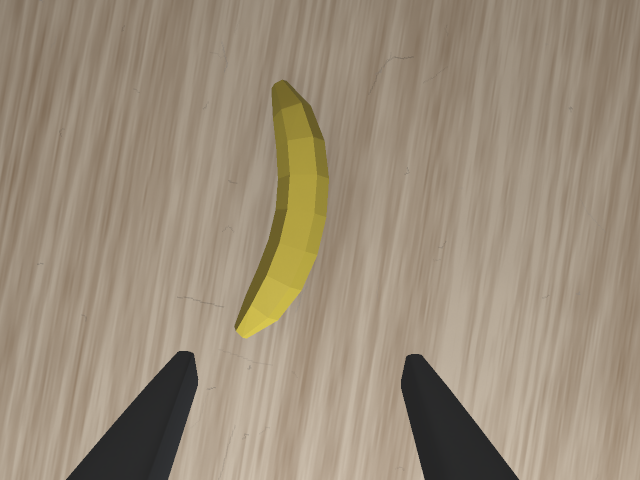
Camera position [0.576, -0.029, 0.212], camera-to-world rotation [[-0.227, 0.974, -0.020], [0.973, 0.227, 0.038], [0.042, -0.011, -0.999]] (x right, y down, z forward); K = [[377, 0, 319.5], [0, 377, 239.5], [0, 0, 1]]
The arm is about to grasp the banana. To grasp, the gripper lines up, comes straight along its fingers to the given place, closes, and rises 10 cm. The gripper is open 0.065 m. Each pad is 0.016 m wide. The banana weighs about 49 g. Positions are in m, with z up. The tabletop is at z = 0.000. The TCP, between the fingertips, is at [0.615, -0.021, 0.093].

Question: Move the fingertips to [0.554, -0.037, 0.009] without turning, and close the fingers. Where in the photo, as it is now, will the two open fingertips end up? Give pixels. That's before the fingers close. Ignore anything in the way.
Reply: [238, 198] and [359, 201]

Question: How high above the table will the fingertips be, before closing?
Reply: 0.009 m

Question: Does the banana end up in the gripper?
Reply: Yes.

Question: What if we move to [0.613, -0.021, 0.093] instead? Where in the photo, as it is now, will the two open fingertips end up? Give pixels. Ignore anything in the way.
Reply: [198, 361] and [405, 364]

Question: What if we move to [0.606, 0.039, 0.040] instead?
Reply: [364, 340] and [503, 342]

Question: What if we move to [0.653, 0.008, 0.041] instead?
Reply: [274, 426] and [417, 426]

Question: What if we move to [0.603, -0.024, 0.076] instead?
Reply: [209, 317] and [390, 320]

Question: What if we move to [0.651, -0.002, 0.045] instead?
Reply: [250, 421] and [398, 422]

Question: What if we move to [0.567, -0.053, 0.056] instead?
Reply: [173, 205] and [332, 210]

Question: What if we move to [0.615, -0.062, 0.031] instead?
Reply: [149, 305] and [288, 308]
